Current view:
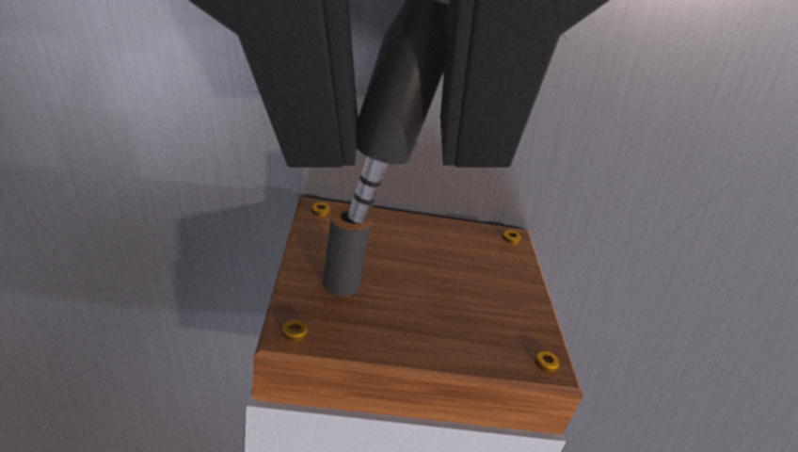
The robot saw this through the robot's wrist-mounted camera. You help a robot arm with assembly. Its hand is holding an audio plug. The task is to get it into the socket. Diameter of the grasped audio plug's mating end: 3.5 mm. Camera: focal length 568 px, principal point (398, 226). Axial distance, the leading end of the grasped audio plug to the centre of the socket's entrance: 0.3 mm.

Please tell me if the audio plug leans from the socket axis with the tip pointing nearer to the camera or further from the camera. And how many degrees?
1° nearer
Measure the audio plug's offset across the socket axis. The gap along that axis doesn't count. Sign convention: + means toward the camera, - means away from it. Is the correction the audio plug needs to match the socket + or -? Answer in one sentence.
The correction is -.
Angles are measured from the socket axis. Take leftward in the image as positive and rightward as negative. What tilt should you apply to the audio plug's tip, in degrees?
-9°
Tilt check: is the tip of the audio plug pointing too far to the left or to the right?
left
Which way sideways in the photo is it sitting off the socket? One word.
right
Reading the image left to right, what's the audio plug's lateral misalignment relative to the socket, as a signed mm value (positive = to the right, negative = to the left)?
+1.0 mm
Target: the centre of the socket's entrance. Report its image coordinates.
(351, 217)
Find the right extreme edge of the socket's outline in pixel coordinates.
(362, 219)
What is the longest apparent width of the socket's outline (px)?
23
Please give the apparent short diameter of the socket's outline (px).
12
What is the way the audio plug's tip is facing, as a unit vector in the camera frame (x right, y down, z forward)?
[-0.32, 0.80, 0.51]
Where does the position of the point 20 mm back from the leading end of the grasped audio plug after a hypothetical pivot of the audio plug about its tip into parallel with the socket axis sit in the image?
(374, 110)
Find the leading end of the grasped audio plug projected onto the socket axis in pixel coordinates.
(351, 215)
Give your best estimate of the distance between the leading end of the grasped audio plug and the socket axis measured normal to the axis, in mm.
1.3
